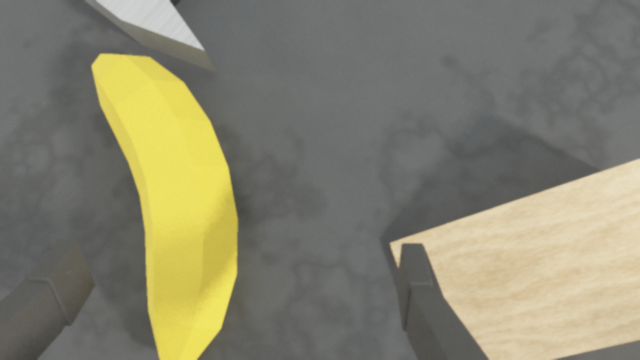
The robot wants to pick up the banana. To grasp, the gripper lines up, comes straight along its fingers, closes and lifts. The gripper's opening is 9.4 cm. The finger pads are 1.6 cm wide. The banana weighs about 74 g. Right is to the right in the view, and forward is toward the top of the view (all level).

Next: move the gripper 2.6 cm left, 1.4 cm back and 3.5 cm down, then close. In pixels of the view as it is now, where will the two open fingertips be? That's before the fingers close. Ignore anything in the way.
[63, 302] and [314, 305]

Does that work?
Yes.

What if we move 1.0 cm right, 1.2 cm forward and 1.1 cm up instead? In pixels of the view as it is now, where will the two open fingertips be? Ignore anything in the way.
[106, 218] and [439, 221]

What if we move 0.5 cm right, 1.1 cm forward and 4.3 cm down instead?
[159, 237] and [394, 239]

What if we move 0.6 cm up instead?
[77, 262] and [401, 266]

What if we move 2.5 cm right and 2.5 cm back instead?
[164, 351] and [490, 357]

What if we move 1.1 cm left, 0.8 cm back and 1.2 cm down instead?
[73, 288] and [361, 291]
